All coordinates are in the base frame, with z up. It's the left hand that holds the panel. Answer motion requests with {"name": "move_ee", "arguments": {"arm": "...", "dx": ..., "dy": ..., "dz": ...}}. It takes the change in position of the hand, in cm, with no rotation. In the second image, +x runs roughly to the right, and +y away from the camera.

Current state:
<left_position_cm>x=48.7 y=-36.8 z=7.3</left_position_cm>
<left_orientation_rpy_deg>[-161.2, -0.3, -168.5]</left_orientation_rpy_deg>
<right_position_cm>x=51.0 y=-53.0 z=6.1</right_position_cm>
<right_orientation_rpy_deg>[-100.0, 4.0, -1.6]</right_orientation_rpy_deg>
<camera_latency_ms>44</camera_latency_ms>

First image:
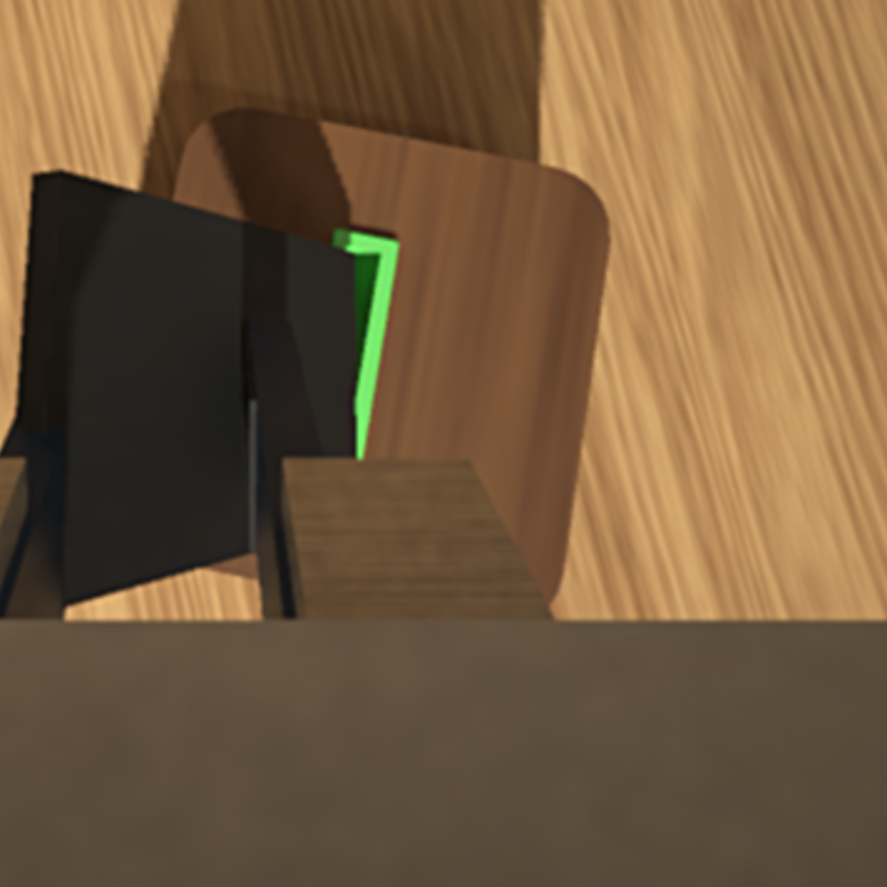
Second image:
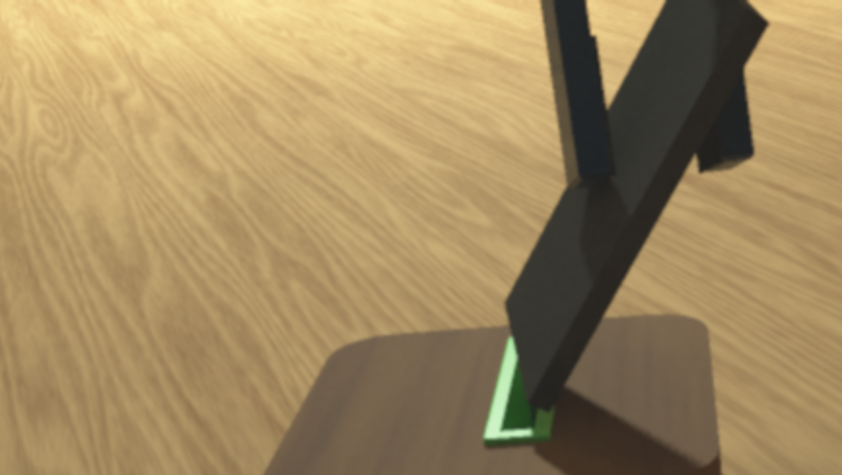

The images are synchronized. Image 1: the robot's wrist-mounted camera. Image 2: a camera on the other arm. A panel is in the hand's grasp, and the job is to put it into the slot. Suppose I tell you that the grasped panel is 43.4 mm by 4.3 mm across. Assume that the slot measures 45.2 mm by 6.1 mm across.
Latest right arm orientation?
[-100.0, 4.0, -1.6]
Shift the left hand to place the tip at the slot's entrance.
{"name": "move_ee", "arguments": {"arm": "left", "dx": 0.0, "dy": 0.0, "dz": -0.5}}
